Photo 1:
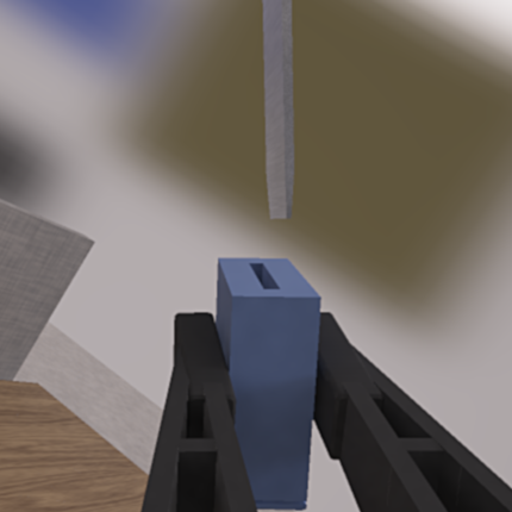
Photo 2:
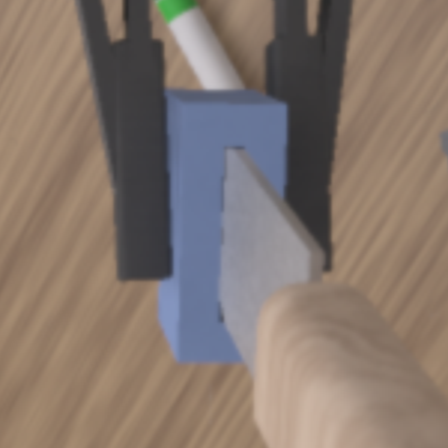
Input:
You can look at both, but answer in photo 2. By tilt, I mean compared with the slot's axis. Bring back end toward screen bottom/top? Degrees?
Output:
Toward screen top, 7°
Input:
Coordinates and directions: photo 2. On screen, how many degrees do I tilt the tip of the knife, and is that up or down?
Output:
7°, down
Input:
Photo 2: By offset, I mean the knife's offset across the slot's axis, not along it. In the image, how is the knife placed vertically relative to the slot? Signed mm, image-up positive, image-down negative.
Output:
+3.0 mm
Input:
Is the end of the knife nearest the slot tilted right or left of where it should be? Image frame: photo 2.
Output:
left
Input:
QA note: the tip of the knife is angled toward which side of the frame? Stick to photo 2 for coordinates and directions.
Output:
Left
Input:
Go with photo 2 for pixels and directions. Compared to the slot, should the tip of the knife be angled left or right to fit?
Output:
Right.
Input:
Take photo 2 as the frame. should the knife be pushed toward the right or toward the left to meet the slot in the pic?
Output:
toward the right
